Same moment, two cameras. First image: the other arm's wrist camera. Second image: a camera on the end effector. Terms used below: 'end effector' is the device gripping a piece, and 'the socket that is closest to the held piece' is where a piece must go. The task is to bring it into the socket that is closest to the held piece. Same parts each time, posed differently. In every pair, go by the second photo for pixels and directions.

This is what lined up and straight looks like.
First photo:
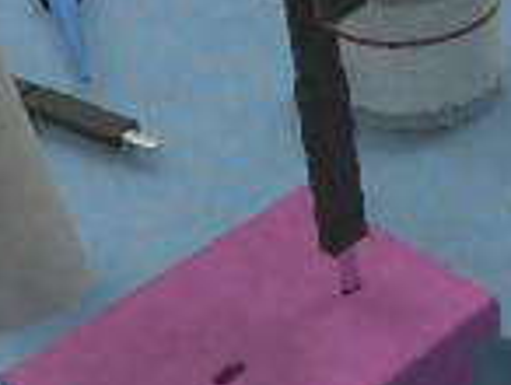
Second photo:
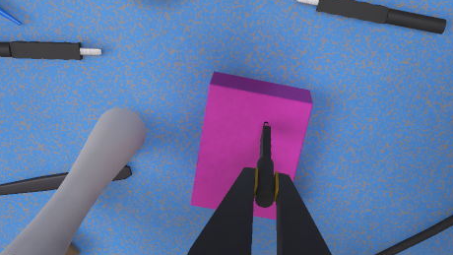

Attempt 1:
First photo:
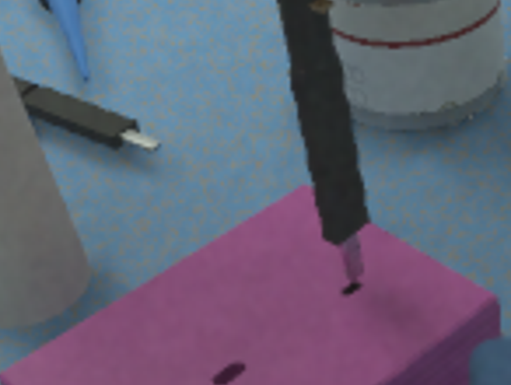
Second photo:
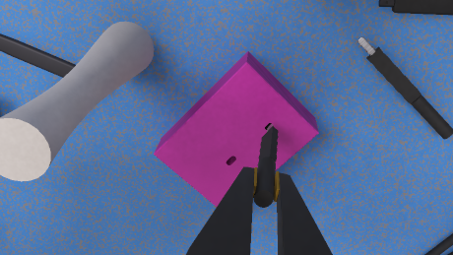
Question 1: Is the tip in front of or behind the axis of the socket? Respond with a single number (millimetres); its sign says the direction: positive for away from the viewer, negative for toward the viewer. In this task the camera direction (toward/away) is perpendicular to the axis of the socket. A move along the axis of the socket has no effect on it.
-0.8
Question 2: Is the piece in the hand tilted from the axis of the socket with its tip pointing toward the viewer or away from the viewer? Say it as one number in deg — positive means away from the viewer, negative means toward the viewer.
0
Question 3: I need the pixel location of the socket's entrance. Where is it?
(268, 126)

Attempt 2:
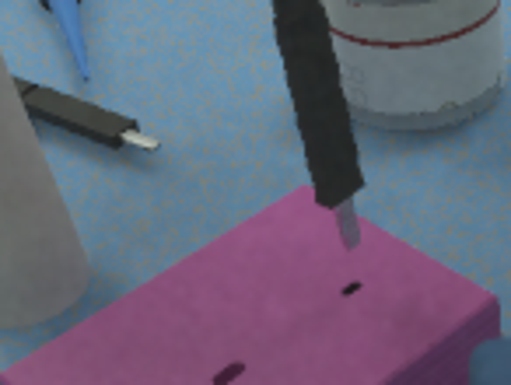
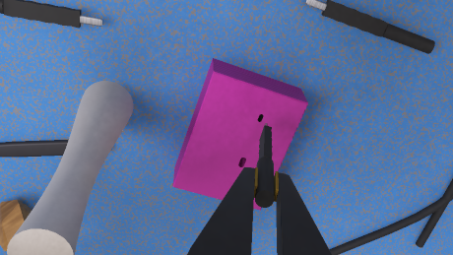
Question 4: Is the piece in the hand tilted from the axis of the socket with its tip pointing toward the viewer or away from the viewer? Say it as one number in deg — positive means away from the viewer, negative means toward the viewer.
4
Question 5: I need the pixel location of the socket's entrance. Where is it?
(260, 118)

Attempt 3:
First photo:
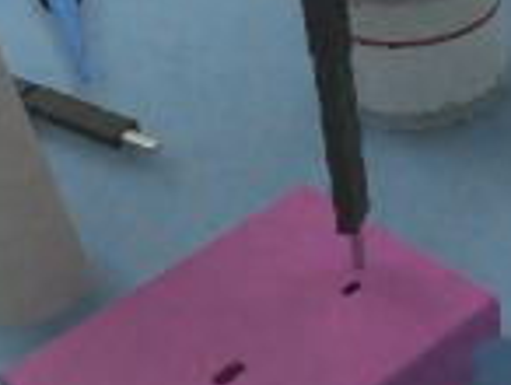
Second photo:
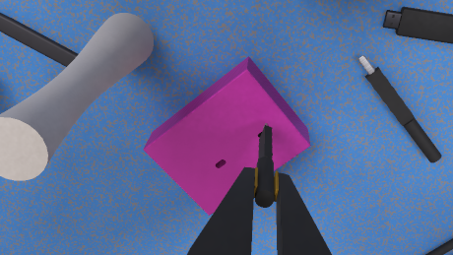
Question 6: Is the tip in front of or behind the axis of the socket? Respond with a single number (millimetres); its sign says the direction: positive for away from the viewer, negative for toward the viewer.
-4.8
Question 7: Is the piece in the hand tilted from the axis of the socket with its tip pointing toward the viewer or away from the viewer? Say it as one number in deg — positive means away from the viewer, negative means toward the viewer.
2
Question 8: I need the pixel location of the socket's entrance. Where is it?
(261, 134)

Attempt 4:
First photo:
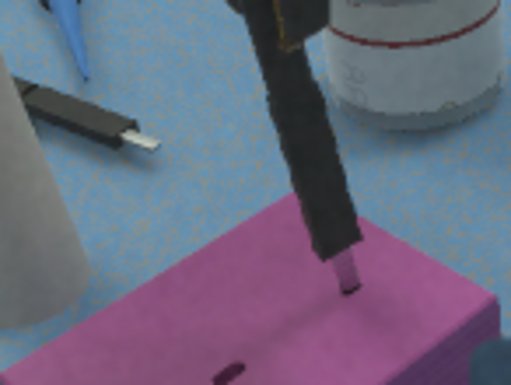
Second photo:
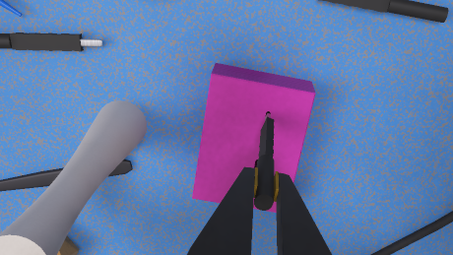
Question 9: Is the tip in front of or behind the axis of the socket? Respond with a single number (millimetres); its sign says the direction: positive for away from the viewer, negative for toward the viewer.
-0.1
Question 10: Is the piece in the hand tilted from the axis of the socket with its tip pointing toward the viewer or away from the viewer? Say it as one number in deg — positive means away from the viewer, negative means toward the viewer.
-7
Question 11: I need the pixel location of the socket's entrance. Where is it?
(267, 115)
